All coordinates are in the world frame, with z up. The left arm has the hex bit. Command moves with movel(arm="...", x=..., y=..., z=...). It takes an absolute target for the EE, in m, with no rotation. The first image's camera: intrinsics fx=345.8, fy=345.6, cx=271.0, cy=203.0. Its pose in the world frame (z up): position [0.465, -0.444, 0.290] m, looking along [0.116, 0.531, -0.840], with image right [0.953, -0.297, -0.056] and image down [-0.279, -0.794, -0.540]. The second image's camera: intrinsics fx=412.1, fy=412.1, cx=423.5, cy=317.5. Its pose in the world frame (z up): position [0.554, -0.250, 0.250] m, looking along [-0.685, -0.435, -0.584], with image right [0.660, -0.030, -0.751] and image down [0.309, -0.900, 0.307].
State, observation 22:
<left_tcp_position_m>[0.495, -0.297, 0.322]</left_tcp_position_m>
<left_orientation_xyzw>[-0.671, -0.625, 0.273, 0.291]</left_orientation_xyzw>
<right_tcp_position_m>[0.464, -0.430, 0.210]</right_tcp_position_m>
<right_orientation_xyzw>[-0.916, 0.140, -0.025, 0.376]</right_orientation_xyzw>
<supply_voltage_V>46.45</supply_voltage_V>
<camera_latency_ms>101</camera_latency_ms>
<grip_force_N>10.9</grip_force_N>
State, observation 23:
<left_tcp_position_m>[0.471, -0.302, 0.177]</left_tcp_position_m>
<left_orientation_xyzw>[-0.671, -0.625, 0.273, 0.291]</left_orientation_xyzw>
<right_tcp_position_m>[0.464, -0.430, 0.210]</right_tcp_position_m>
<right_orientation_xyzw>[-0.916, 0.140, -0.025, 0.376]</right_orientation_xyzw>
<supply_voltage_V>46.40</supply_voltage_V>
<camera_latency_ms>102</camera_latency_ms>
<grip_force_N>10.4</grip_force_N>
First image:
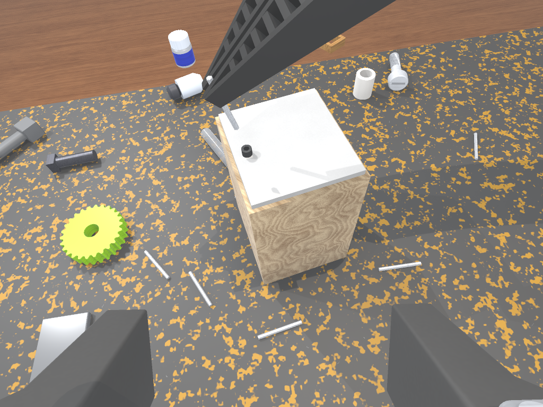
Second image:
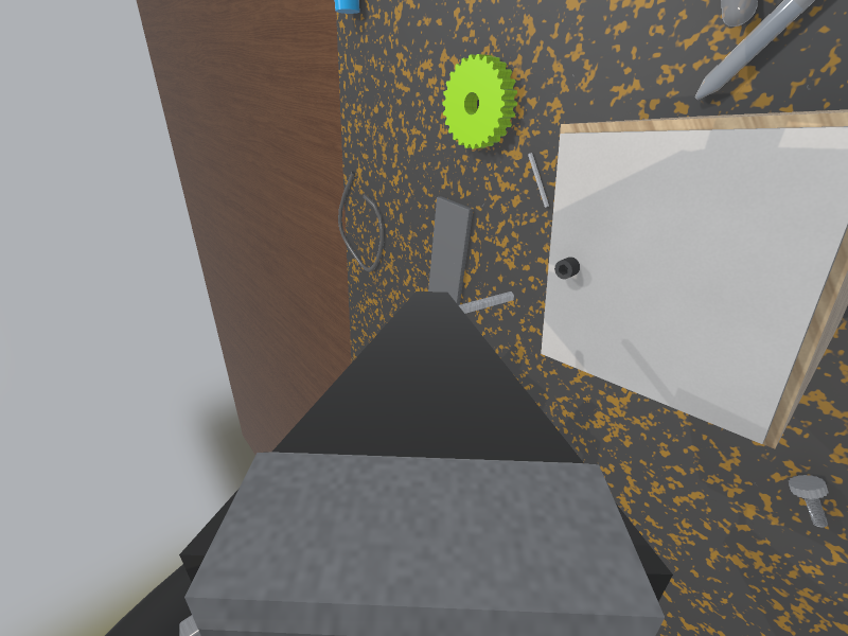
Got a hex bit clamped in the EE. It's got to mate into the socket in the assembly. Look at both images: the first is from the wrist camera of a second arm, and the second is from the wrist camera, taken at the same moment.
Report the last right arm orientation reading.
[-0.916, 0.140, -0.025, 0.376]
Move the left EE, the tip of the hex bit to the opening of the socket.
movel(arm="left", x=0.475, y=-0.298, z=0.154)
